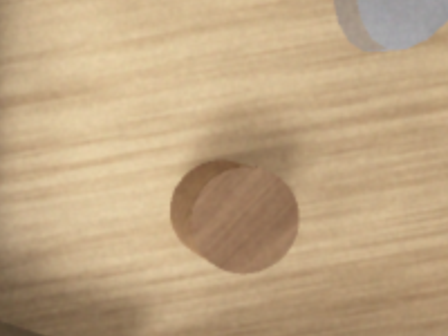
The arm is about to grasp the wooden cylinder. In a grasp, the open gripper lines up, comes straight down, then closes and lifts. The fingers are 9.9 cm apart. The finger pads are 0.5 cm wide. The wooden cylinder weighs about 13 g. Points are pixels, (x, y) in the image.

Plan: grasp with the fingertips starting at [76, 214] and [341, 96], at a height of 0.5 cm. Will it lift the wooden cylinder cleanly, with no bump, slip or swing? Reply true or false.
false
